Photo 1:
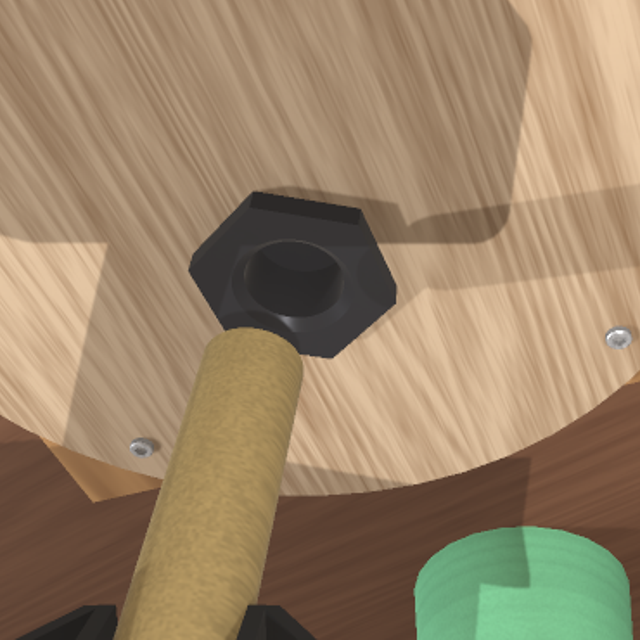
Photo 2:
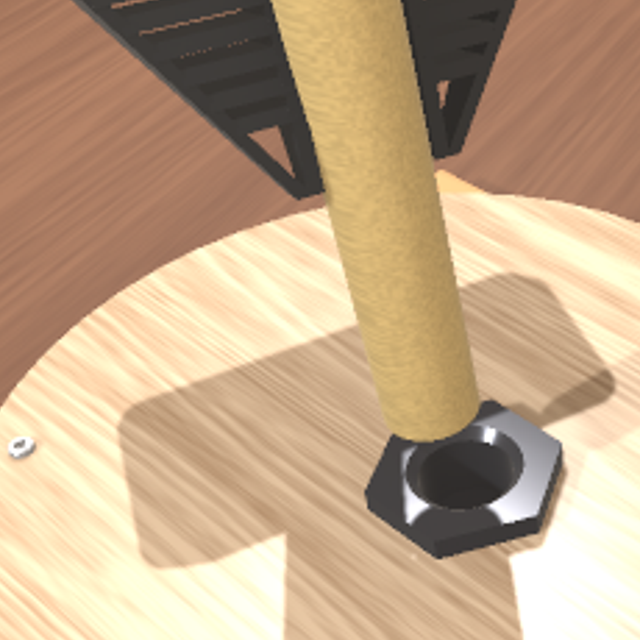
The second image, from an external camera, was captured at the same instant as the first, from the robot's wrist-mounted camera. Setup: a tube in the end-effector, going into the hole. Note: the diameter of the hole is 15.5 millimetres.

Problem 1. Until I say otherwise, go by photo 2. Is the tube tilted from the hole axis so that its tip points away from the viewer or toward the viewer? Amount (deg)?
0°
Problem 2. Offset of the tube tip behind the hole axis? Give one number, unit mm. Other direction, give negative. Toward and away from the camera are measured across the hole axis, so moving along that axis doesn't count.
-2
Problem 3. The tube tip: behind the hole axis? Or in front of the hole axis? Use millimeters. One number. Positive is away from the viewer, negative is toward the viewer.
-2
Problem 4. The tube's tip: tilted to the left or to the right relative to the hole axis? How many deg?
right, 2°
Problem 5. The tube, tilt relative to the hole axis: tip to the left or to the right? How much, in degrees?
right, 2°
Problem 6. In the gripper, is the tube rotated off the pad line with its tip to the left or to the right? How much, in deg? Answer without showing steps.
right, 4°
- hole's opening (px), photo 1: [292, 287]
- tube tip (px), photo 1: [253, 365]
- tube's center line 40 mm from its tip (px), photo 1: [189, 611]
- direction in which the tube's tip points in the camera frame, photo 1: [0.06, -0.60, 0.80]
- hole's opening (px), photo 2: [464, 466]
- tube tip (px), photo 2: [431, 406]
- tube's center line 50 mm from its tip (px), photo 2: [363, 115]
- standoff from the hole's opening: 16 mm
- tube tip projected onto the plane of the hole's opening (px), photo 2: [444, 480]
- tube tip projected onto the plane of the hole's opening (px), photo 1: [267, 292]
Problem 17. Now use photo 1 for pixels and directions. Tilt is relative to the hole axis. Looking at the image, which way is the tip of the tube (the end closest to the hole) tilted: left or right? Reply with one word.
right
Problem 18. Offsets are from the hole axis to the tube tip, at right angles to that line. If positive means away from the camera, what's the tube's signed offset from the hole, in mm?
+2 mm
